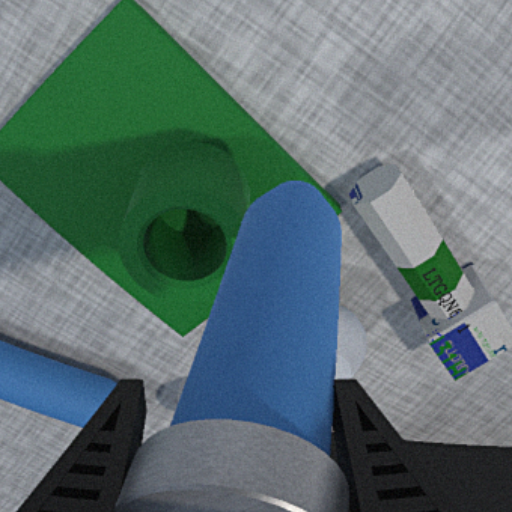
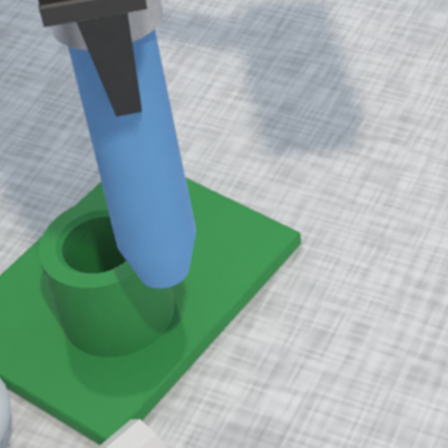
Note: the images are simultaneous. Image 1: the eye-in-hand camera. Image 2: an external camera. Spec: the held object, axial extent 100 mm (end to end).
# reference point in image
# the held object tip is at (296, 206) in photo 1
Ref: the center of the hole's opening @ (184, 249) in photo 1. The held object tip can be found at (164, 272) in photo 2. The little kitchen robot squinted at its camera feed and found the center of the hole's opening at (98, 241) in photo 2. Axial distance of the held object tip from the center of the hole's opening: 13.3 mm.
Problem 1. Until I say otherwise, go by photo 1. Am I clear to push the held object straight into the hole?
Not yet. Swing the held object's back end 9° right, pivoting on its tip. Move the held object 30.1 mm left and 20.6 mm away from the camera. Then guide it straight in.
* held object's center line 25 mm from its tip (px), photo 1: (286, 257)
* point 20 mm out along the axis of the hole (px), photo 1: (178, 287)
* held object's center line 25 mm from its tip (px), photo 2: (150, 207)
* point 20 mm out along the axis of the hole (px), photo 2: (86, 199)
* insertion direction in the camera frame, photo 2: [0.04, 0.72, 0.70]
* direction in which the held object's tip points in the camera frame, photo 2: [0.08, 0.82, 0.57]
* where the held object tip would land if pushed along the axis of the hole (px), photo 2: (171, 299)
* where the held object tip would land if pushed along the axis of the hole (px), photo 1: (292, 185)
